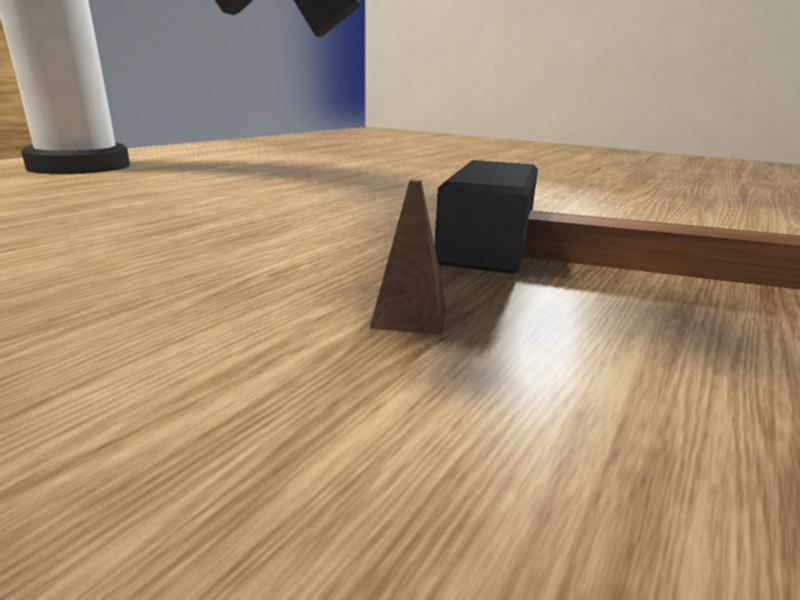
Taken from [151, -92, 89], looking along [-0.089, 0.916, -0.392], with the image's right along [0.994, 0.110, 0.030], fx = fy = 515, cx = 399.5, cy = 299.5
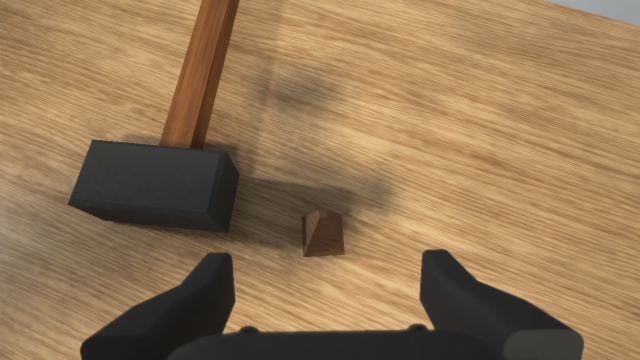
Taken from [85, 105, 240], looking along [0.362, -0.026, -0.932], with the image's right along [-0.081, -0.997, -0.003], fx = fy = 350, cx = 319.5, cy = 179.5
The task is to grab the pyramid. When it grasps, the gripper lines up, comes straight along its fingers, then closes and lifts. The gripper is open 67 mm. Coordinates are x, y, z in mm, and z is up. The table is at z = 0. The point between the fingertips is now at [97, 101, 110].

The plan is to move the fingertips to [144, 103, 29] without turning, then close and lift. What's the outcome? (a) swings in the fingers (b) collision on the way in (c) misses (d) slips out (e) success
e

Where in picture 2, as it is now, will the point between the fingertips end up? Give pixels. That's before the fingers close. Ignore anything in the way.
[316, 214]

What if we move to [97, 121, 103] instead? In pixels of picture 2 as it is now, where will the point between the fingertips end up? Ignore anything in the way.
[274, 284]

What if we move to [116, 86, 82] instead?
[356, 239]
